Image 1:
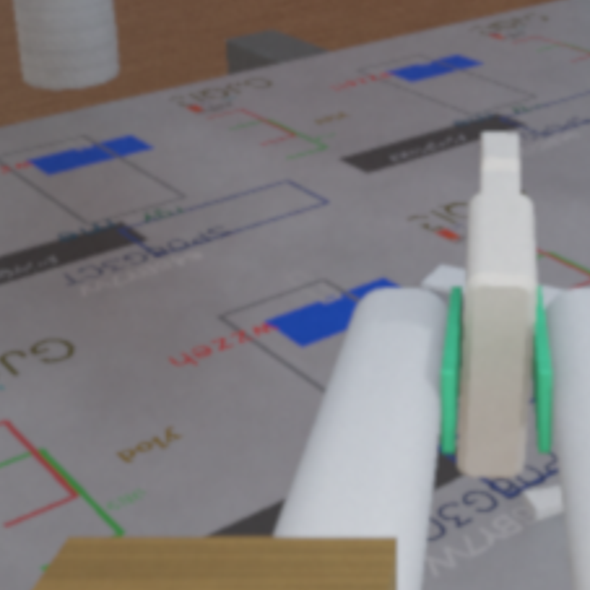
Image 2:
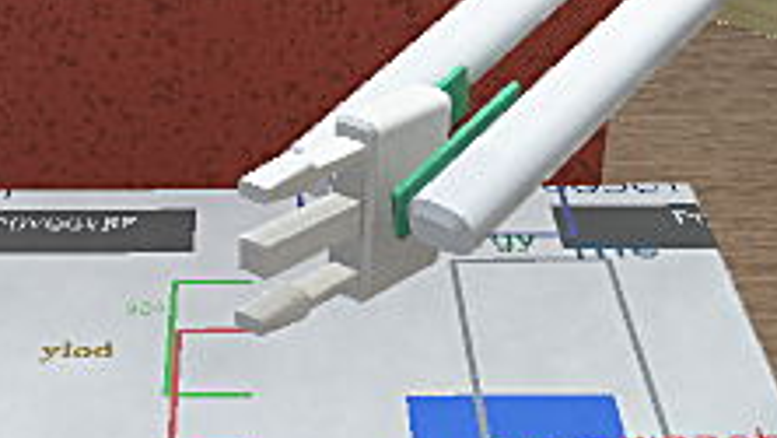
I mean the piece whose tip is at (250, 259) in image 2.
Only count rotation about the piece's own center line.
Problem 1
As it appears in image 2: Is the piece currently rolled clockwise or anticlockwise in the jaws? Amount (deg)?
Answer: anticlockwise, 3°
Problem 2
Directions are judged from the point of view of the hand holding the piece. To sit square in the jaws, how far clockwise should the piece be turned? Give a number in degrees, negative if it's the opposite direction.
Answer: -3
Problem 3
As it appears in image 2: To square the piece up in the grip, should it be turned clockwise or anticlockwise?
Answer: clockwise
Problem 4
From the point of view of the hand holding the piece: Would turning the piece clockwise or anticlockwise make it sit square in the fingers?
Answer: anticlockwise
